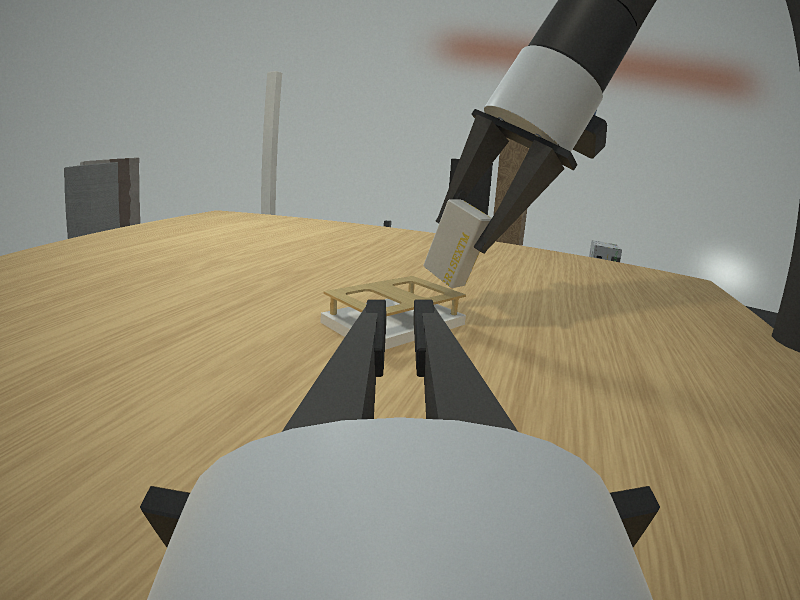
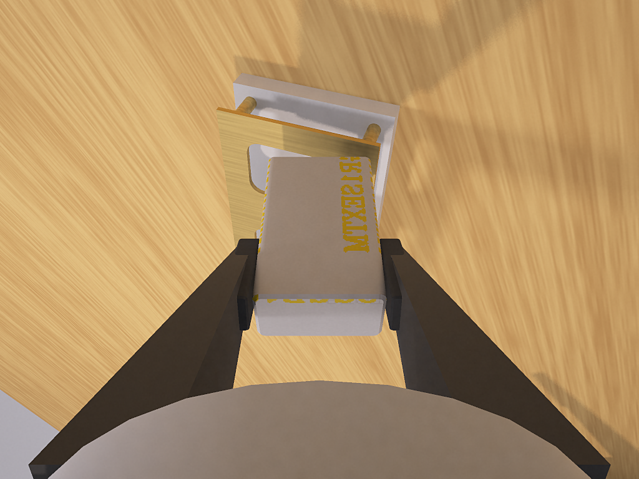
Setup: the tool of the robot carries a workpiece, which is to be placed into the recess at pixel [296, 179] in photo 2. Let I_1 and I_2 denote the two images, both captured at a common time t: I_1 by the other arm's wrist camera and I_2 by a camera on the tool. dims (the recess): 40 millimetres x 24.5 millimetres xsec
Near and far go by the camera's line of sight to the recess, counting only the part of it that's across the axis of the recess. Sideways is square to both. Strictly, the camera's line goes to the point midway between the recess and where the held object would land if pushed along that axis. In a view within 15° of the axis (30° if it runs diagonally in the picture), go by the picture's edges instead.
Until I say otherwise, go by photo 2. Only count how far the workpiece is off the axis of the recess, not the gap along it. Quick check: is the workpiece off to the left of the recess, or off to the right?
It's off to the right.

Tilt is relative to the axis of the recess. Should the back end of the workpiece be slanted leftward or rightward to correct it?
It should be slanted leftward.

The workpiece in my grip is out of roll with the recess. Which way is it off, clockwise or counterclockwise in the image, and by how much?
Counterclockwise, by 2°.

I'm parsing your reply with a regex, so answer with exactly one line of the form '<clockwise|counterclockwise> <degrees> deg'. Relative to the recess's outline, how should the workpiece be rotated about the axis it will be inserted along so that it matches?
clockwise 2 deg

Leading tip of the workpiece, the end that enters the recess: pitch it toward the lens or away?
Toward the lens

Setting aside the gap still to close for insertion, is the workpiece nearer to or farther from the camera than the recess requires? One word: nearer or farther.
nearer

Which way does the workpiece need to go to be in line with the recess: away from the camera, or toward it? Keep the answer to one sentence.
It needs to go away from the camera.
